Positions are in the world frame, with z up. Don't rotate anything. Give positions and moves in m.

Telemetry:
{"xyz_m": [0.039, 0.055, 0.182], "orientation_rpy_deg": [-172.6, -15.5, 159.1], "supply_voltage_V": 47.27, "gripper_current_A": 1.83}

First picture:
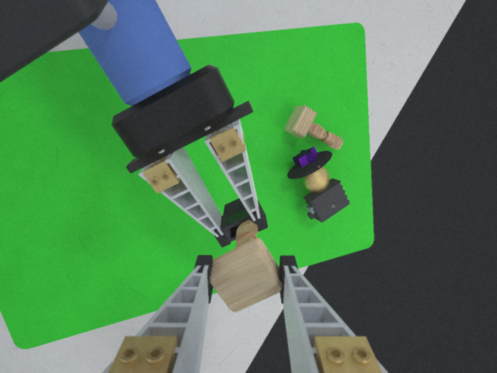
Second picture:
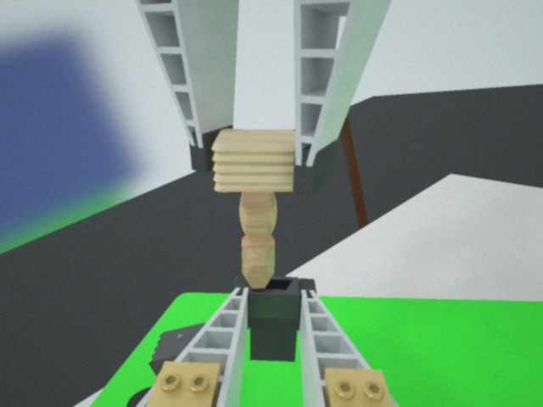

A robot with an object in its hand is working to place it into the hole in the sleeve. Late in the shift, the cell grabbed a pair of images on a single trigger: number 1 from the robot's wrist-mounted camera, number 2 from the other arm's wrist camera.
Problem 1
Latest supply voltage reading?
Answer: 47.27 V

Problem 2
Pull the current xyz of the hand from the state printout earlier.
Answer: [0.039, 0.055, 0.182]
